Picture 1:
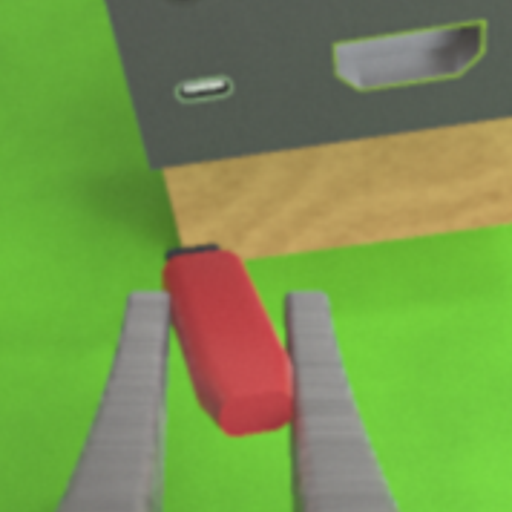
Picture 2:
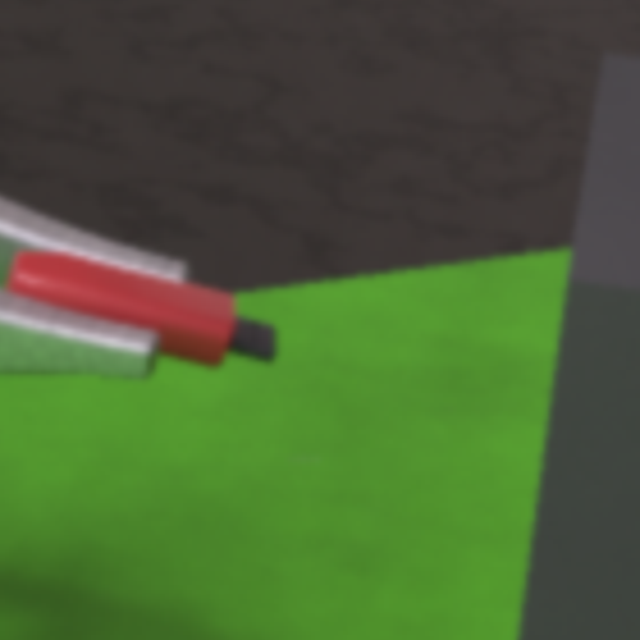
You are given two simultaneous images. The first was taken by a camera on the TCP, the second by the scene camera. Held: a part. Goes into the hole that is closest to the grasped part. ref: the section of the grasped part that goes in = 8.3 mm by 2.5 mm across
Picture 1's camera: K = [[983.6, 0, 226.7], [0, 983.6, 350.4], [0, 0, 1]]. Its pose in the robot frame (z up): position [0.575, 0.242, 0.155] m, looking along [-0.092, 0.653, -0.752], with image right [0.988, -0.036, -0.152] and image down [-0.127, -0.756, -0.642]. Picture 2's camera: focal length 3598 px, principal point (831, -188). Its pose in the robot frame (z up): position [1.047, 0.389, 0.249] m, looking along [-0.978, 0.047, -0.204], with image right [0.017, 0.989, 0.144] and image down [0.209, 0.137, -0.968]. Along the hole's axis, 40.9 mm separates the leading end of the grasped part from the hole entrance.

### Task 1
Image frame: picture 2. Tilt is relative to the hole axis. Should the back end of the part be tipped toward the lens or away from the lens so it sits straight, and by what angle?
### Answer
Away from the lens, 16°
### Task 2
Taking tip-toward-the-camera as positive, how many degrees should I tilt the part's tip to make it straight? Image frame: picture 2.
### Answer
16 degrees
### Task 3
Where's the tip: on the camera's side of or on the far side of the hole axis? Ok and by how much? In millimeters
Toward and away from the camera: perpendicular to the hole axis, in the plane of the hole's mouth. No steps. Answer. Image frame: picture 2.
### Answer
1.9 mm to the far side
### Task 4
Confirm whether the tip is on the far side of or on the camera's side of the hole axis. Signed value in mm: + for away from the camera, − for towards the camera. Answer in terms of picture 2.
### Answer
1.9
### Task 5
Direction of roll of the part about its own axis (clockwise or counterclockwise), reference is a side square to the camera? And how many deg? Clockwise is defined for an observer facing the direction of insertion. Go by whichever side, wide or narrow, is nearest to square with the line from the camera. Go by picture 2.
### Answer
Hard to tell from this view: somewhere between 52° clockwise and 16° clockwise. I'd look again from closer, or from another side.
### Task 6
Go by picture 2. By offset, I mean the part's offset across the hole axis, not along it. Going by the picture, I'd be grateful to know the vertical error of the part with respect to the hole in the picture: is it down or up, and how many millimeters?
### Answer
Up, 1.8 mm
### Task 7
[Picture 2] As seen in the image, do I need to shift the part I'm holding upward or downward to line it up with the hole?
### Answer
downward
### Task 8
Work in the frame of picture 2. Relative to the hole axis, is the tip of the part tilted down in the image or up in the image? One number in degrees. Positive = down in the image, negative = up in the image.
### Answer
7
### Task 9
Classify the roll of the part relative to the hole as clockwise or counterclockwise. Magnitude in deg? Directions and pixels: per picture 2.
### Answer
9° clockwise
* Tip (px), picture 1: (192, 252)
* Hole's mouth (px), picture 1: (204, 89)
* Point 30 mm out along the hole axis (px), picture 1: (208, 204)
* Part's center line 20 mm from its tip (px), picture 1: (221, 327)
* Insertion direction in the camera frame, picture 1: [-0.04, -0.76, 0.65]
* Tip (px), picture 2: (273, 344)
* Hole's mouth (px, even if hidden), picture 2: (556, 394)
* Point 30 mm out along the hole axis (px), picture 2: (347, 366)
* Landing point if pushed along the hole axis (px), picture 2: (557, 381)
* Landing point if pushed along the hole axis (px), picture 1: (188, 87)
